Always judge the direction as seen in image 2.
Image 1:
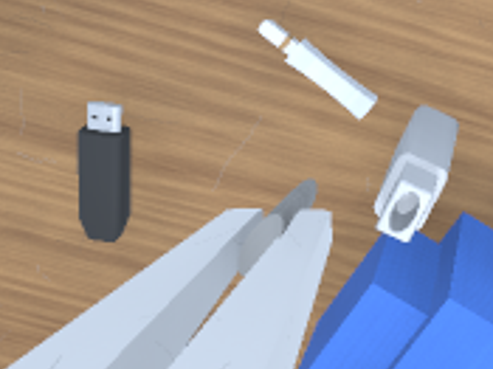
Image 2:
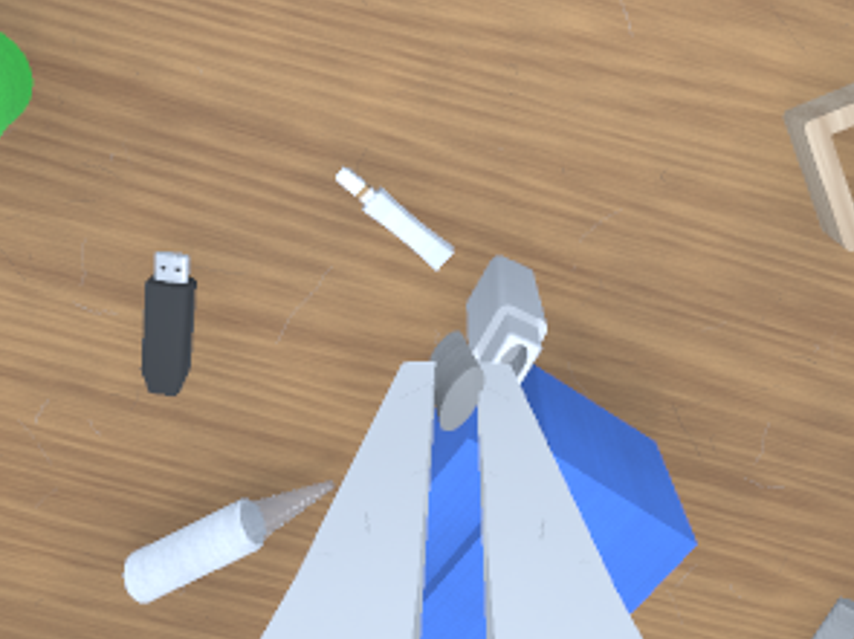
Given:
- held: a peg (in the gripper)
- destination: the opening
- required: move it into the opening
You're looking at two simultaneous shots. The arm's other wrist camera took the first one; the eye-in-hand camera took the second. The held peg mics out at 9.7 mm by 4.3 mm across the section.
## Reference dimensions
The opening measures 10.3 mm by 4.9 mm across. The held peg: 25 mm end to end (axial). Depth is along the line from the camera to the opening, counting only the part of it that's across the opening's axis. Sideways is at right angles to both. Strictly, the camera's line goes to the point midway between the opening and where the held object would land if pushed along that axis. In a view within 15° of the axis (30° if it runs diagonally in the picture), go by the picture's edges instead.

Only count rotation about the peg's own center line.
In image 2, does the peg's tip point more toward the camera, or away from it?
Away
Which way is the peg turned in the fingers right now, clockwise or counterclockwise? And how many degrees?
31° clockwise
